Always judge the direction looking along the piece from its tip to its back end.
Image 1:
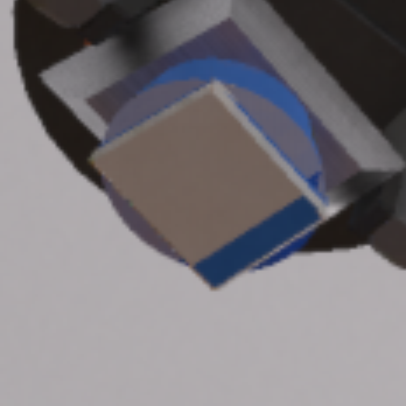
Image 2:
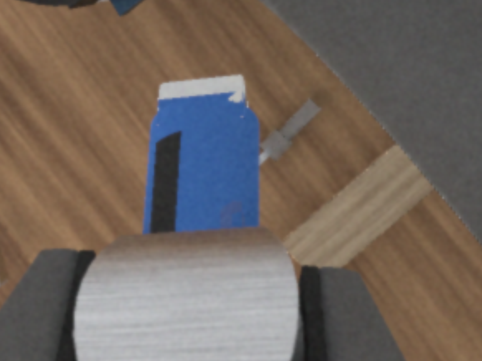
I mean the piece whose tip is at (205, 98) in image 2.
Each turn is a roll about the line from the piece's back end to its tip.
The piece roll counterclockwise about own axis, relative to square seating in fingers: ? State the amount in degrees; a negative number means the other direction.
-11.4
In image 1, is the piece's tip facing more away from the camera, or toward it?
Toward
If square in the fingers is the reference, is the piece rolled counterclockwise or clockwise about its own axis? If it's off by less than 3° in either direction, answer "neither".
Clockwise
